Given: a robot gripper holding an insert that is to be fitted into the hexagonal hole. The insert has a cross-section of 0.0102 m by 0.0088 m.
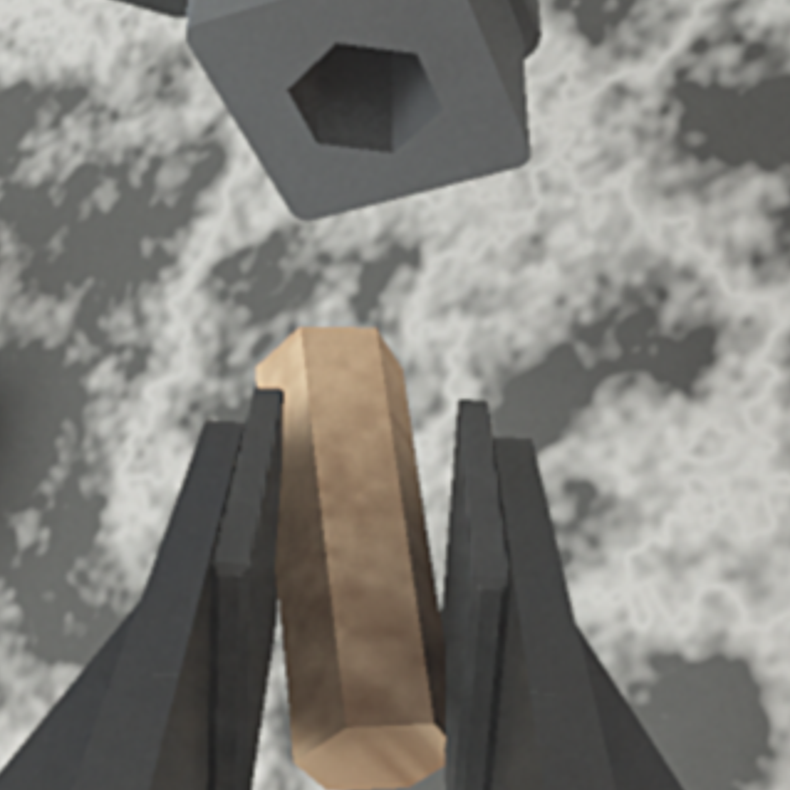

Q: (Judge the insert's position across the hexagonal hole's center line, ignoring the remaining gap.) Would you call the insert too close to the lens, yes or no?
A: No

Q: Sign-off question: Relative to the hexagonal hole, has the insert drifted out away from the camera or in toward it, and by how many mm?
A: Out away from the camera, 5.6 mm

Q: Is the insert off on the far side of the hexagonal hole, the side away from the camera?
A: Yes

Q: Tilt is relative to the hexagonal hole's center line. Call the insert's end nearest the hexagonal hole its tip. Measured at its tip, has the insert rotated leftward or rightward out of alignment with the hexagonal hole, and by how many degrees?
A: Leftward, 6.2°

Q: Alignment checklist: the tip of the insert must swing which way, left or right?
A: right

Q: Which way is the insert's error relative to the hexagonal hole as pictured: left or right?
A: Left

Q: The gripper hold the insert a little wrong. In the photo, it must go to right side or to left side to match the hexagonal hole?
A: Right side
